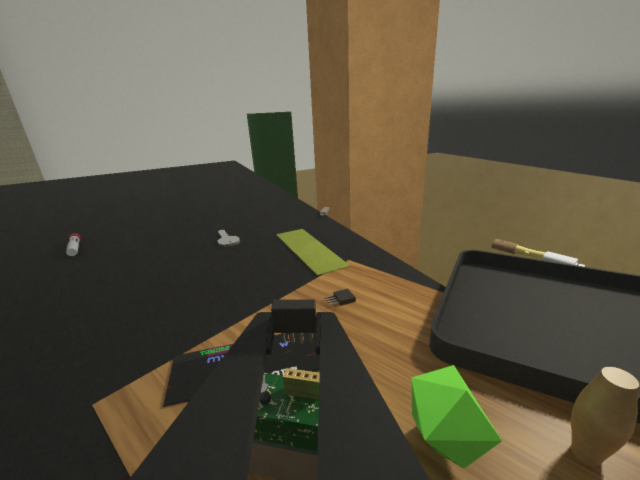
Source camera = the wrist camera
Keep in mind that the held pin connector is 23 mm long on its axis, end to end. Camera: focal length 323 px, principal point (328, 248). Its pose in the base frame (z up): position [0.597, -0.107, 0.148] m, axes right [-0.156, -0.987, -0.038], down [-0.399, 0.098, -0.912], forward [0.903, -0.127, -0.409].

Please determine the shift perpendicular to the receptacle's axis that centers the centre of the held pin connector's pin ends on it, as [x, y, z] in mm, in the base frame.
[1.4, -0.6, 0.0]
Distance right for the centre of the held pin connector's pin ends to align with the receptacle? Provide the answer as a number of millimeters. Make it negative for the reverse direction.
+0.5
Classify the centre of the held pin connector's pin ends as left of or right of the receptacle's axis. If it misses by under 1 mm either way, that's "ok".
ok
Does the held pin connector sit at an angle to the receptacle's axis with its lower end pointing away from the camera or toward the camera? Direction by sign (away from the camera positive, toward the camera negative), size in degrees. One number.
+16
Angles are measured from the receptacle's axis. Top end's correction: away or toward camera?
away
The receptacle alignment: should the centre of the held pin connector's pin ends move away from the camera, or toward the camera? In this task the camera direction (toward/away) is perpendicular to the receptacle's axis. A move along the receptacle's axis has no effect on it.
Away
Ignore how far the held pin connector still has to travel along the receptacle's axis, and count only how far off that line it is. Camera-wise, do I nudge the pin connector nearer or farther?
farther
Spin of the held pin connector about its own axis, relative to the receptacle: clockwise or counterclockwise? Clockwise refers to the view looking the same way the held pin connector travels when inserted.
Counterclockwise
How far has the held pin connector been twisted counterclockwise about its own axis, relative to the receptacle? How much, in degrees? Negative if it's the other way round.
+13
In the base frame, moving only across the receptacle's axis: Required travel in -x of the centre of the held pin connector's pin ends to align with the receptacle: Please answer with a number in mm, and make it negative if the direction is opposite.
-1.4
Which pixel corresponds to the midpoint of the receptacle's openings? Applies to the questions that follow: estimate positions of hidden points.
(302, 374)
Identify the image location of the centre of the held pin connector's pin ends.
(297, 342)
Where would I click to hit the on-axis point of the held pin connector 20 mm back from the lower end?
(294, 308)
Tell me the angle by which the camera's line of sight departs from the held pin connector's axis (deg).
34°
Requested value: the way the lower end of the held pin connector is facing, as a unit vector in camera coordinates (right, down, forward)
[0.00, 0.77, 0.64]
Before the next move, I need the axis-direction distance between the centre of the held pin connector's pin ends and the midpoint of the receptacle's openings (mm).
18.3 mm
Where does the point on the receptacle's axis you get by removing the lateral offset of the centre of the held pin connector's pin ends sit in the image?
(298, 339)
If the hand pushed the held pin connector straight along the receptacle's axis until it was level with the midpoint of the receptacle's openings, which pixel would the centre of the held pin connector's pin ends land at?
(301, 377)
